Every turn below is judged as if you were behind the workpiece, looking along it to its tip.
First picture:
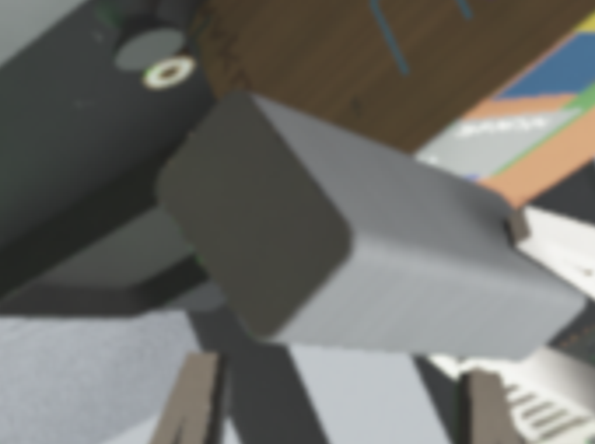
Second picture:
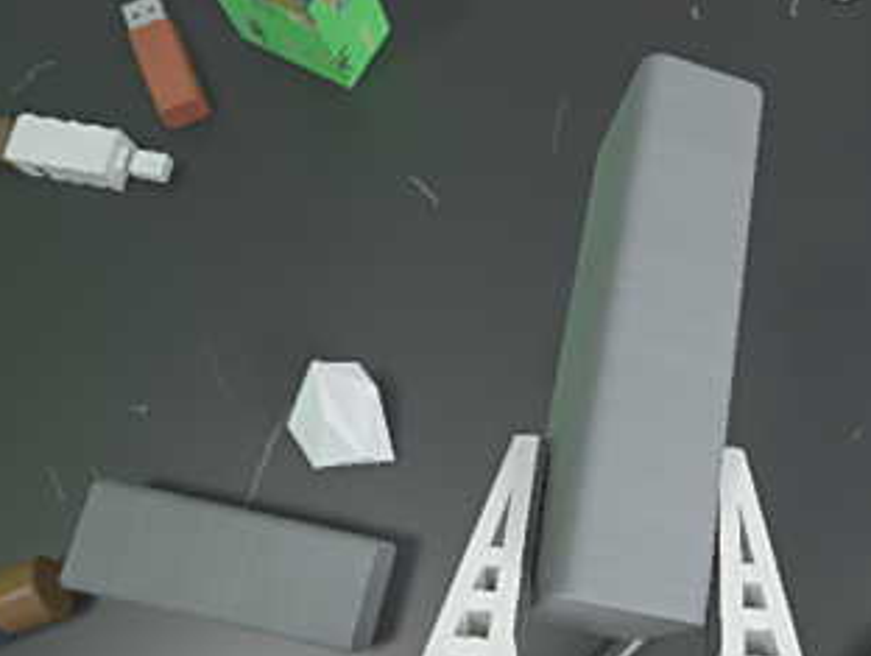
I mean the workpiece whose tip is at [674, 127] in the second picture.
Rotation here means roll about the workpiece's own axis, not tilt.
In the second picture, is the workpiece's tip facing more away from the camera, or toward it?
away

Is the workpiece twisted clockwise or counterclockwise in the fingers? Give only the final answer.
clockwise

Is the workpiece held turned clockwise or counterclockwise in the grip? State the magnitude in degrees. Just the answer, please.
16° clockwise
